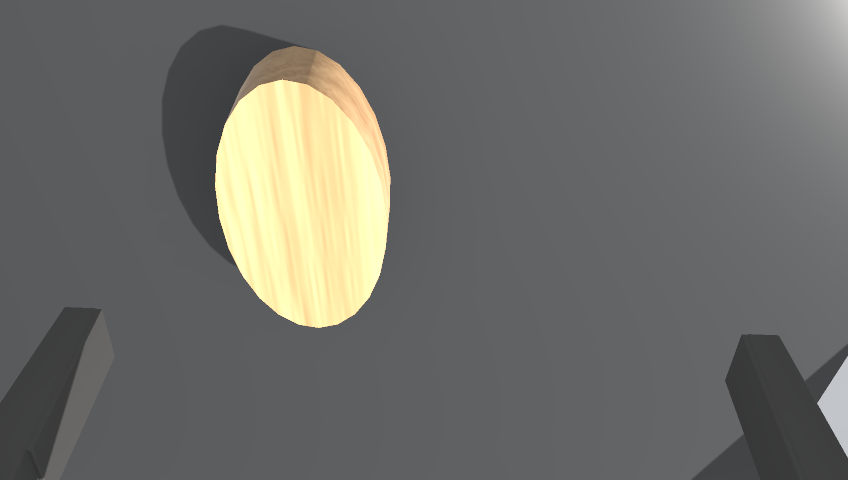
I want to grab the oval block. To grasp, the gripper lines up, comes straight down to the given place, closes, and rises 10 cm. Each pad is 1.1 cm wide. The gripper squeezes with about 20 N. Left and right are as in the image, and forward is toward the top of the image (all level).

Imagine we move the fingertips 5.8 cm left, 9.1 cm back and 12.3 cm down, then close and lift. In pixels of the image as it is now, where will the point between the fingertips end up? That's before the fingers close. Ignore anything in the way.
[266, 282]

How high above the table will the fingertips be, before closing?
0.6 cm

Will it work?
No.

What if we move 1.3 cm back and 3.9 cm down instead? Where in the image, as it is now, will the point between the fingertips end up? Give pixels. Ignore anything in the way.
[425, 258]

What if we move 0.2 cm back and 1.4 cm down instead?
[422, 300]
